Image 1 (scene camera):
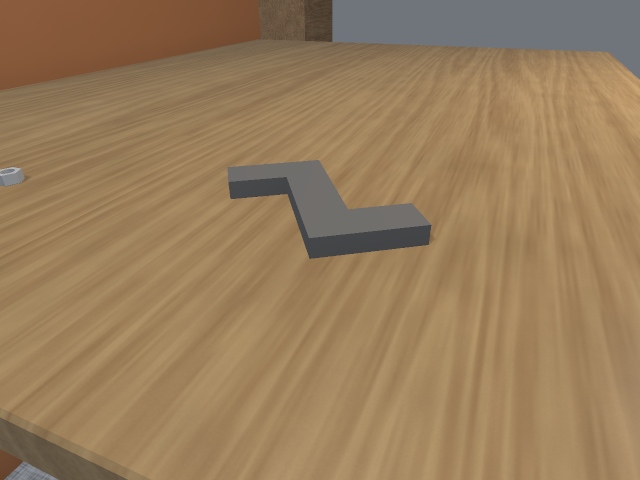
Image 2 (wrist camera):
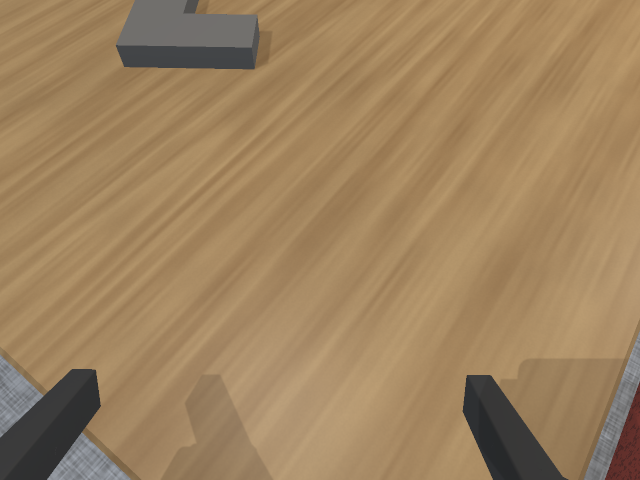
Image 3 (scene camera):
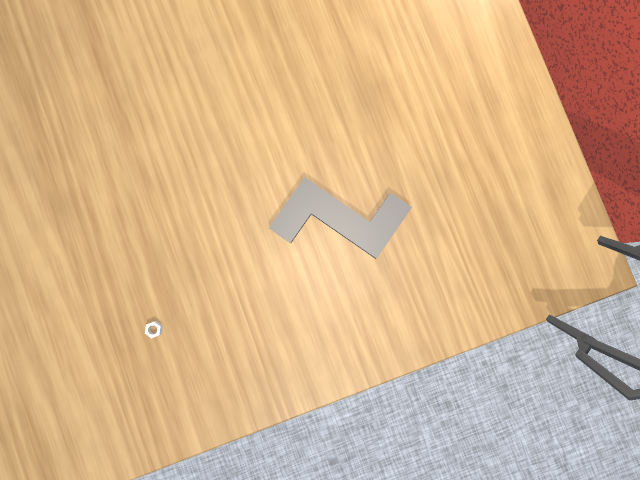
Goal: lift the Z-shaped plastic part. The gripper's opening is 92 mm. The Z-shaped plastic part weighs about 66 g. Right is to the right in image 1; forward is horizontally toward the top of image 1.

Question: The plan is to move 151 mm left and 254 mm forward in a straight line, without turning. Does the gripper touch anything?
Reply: No
